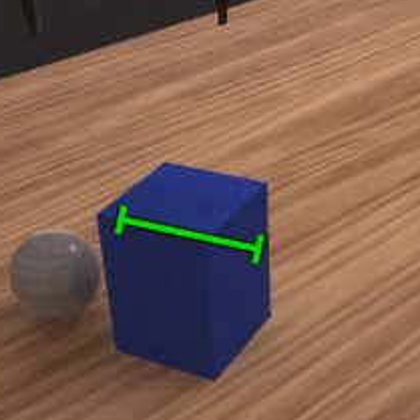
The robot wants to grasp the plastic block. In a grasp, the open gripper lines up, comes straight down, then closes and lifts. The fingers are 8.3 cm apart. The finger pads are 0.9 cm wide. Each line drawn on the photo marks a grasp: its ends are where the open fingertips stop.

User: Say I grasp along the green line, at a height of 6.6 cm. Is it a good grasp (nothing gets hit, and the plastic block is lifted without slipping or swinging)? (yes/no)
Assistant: yes
